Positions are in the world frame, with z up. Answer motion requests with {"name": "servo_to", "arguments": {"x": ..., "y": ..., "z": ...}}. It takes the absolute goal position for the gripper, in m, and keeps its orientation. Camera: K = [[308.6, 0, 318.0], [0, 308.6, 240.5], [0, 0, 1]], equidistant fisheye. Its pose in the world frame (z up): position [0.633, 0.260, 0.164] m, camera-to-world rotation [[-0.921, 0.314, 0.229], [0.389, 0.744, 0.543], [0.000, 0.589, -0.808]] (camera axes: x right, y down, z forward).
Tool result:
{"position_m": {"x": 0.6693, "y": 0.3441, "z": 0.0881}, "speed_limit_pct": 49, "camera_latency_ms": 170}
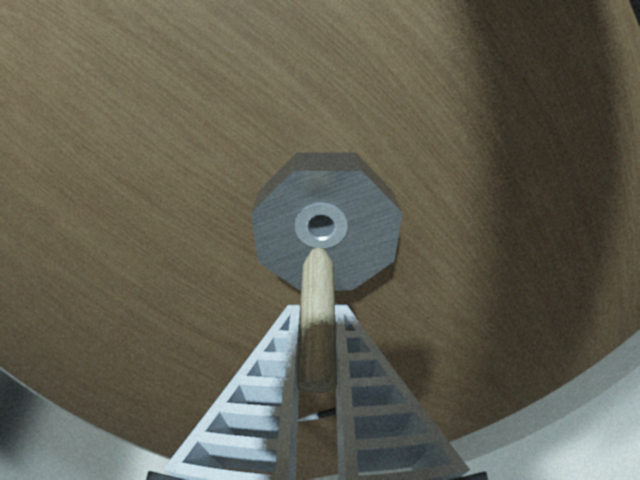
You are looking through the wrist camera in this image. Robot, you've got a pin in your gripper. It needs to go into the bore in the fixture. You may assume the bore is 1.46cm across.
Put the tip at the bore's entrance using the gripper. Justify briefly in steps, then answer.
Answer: Now at {"x": 0.6693, "y": 0.3441, "z": 0.0881}
Move by {"x": 0.0008, "y": 0.0054, "z": -0.0294}
x: 0.6693 + 0.0008 = 0.6701
y: 0.3441 + 0.0054 = 0.3495
z: 0.0881 - 0.0294 = 0.0587
Answer: {"name": "servo_to", "arguments": {"x": 0.6701, "y": 0.3495, "z": 0.0587}}
